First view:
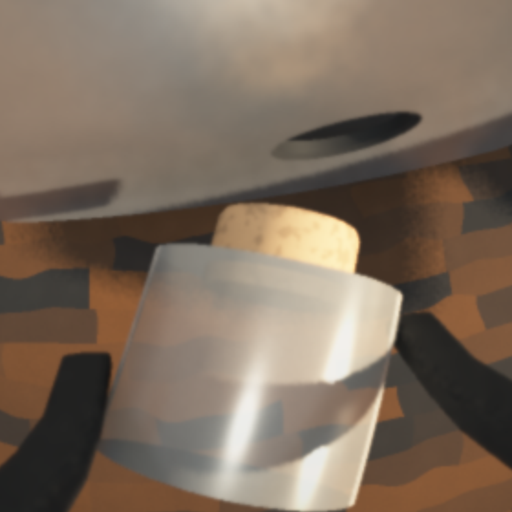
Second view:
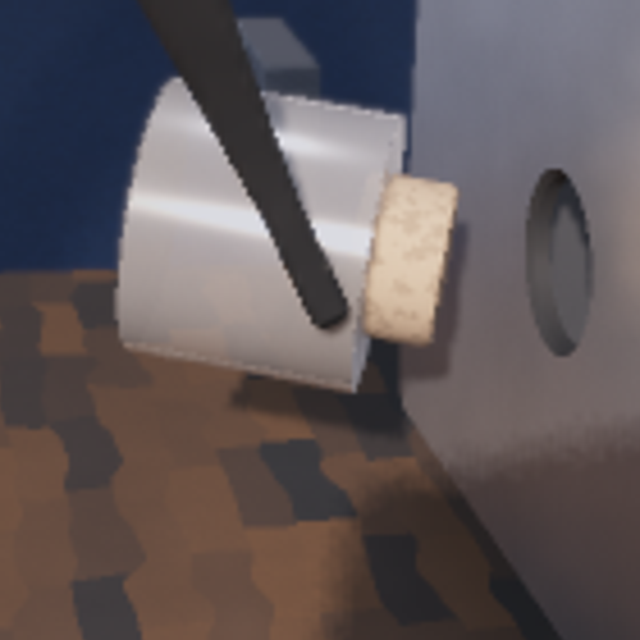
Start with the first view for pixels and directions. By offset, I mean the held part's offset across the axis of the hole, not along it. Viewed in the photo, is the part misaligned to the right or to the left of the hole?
Left
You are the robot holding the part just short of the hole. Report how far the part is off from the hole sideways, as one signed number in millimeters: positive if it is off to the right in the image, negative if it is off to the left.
-12 mm
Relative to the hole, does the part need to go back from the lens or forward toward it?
Forward toward the lens, 1 mm.
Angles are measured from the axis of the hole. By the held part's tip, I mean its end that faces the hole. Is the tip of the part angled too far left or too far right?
Too far right
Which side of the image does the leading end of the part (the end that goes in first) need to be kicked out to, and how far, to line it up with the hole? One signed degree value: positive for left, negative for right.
20°
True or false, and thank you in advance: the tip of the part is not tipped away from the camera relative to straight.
False
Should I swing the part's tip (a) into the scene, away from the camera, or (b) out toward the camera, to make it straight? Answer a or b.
b
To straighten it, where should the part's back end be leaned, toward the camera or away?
It should be leaned away from the camera.
